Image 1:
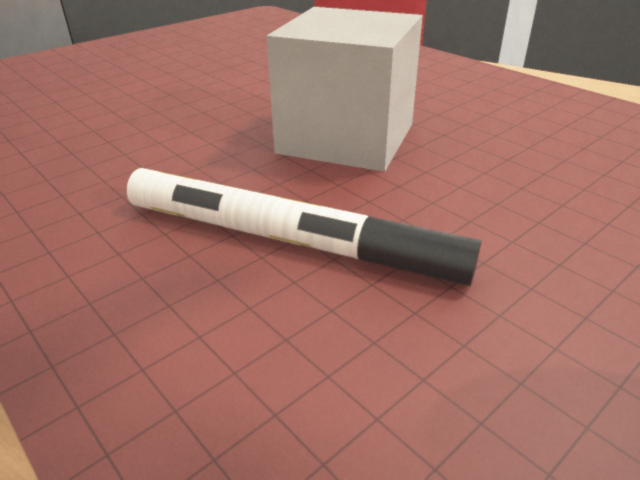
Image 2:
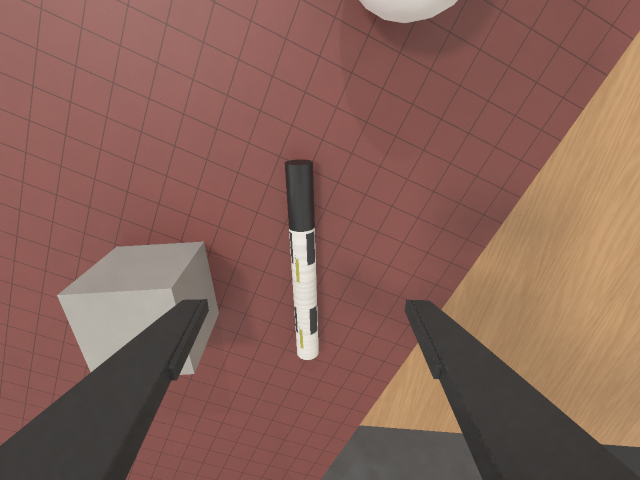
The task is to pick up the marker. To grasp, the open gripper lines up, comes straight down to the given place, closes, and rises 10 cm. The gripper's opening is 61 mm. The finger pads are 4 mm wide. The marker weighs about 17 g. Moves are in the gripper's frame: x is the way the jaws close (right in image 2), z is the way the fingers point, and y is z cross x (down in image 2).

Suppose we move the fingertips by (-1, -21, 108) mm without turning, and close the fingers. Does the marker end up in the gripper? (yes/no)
yes

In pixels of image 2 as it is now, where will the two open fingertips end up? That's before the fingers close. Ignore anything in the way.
(254, 164) and (360, 166)

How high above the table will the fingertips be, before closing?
8 mm

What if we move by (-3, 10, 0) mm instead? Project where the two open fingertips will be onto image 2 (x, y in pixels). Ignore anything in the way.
(201, 331) and (390, 331)

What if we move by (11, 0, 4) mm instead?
(247, 297) and (435, 298)

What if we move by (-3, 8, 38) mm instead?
(228, 267) and (372, 268)

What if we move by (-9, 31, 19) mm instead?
(207, 342) and (361, 341)

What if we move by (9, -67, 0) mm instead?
(213, 56) and (477, 63)

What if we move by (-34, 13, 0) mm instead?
(106, 336) and (298, 336)

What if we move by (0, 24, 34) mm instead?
(236, 305) and (378, 305)
